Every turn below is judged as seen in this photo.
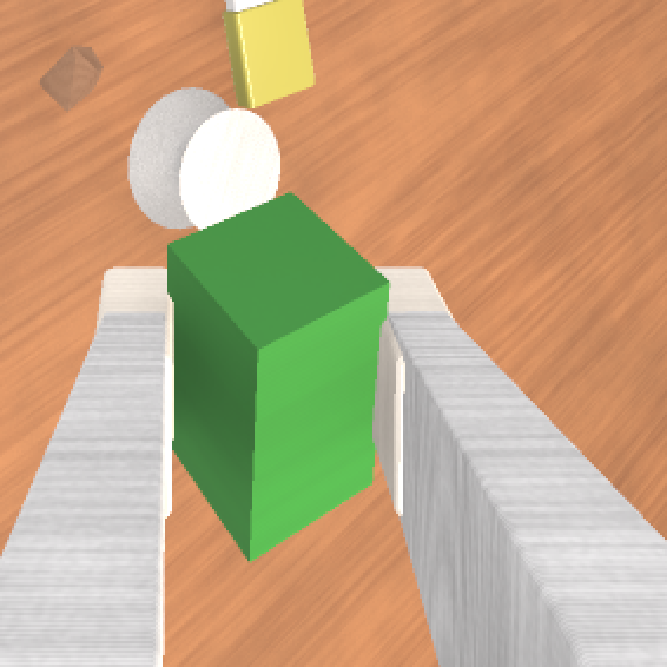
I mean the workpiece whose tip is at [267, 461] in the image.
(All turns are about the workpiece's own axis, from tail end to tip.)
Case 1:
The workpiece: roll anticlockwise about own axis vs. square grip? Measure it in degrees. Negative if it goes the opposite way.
31
